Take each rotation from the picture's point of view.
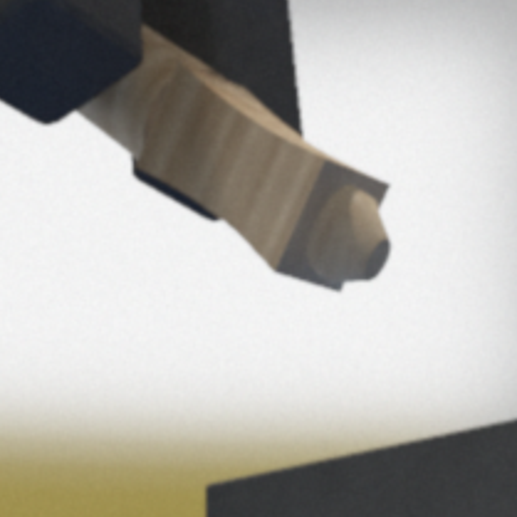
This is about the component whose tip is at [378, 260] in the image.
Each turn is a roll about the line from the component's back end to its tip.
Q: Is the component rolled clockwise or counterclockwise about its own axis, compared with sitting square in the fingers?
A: counterclockwise

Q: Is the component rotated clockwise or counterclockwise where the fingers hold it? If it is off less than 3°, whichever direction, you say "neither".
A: counterclockwise

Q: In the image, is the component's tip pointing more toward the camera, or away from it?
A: toward
